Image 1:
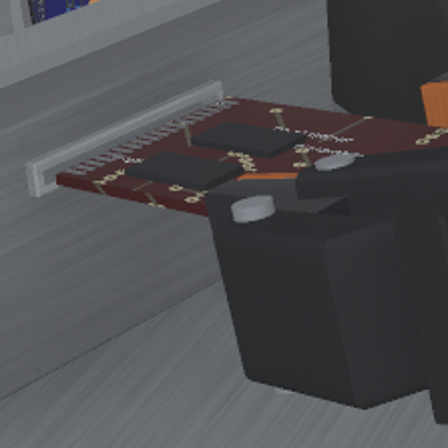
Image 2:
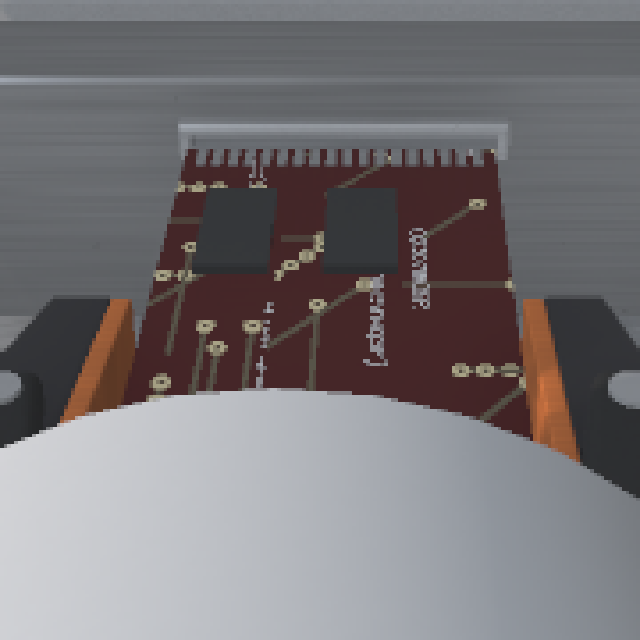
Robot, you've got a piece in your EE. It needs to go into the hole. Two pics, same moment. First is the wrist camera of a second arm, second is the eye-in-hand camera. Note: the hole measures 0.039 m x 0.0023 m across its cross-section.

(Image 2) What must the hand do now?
It's lined up and straight, so push it straight in.
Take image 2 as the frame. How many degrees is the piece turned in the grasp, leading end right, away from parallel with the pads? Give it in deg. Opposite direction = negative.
0
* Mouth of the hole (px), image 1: (135, 137)
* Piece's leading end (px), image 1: (144, 138)
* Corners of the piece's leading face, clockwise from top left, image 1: (54, 174), (226, 96), (227, 106), (56, 184)
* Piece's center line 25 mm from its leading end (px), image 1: (280, 162)
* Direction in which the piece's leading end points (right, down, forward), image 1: [-0.67, -0.20, 0.71]
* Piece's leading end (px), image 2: (341, 153)
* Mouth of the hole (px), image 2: (344, 144)
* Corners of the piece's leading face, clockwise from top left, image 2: (188, 147), (494, 147), (493, 158), (189, 158)
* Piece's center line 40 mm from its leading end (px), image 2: (326, 383)
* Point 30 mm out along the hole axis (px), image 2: (334, 300)
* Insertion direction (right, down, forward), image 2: [0.00, -0.52, 0.85]
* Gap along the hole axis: 2.2 mm
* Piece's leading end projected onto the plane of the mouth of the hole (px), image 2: (342, 143)
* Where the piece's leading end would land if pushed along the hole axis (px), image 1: (133, 136)
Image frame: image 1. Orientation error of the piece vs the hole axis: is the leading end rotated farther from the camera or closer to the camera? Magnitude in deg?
0°
